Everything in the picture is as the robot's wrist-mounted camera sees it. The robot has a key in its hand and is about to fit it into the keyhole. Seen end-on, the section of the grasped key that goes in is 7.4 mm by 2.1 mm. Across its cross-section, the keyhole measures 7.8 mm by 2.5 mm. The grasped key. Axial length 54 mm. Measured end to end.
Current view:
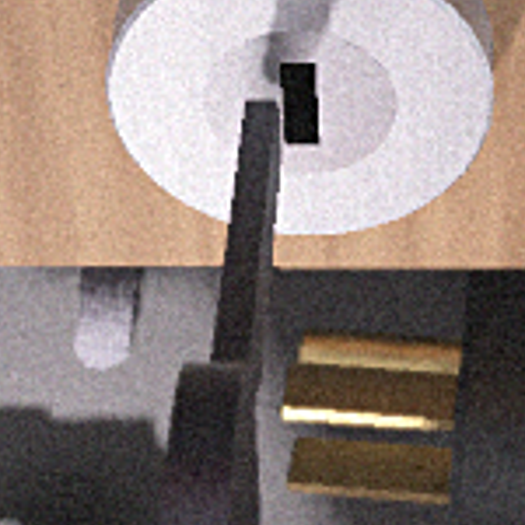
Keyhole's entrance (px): [300, 104]
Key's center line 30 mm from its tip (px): [234, 402]
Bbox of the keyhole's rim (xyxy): [279, 62, 319, 145]
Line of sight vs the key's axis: 31°
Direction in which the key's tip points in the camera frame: [-0.01, -0.52, 0.85]
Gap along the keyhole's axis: 1.8 mm
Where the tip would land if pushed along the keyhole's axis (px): [267, 107]
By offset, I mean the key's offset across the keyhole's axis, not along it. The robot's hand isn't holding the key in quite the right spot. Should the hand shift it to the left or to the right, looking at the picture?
It should shift it to the right.
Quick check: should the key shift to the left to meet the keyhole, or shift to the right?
It should shift to the right.
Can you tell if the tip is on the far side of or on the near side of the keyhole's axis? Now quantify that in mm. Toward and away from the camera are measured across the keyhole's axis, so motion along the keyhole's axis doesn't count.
Far side, 0.5 mm
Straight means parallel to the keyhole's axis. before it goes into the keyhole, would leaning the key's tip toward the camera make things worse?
no
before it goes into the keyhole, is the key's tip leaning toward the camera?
no
